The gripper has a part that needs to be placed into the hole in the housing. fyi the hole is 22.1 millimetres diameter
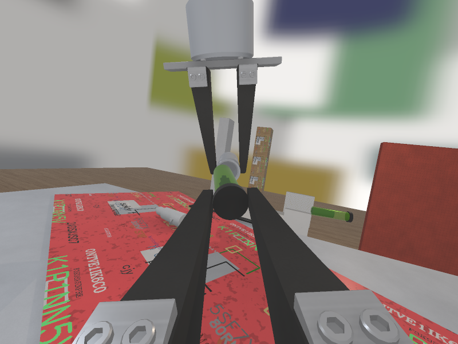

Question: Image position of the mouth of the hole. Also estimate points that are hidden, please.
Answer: [227, 171]
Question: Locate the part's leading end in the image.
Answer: [222, 173]
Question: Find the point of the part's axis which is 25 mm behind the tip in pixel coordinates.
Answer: [224, 178]
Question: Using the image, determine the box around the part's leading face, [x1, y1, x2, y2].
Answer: [214, 165, 230, 181]
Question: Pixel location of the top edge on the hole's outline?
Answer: [227, 162]
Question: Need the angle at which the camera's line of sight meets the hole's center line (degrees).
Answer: 13.1
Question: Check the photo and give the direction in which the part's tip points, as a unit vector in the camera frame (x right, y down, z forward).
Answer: [-0.10, -0.22, 0.97]
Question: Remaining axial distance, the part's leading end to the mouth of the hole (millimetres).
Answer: Can't tell exactly when looking along the axis: probably 0 to 19 mm. A look from the side would settle it.
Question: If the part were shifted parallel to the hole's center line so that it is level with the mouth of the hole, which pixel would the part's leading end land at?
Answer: [222, 173]
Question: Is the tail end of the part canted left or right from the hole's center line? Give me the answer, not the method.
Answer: Right
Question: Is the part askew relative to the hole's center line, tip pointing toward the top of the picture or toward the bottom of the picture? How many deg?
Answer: 0.2° down
